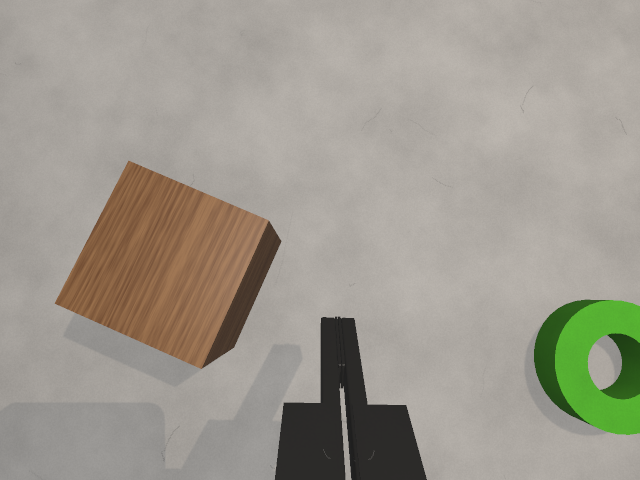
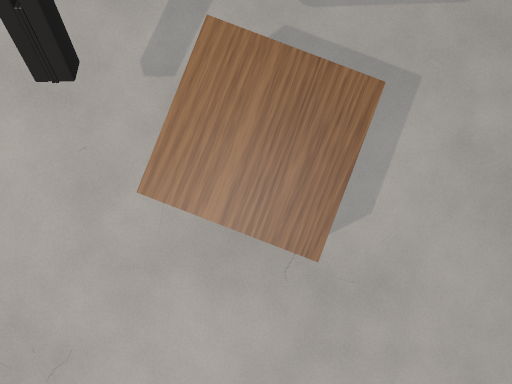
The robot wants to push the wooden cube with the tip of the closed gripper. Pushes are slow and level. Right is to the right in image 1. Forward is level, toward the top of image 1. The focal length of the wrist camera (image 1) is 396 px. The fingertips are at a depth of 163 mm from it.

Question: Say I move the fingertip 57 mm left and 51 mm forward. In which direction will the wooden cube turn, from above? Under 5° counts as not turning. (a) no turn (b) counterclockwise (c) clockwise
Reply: b

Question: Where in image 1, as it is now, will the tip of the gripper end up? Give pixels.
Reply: (204, 204)
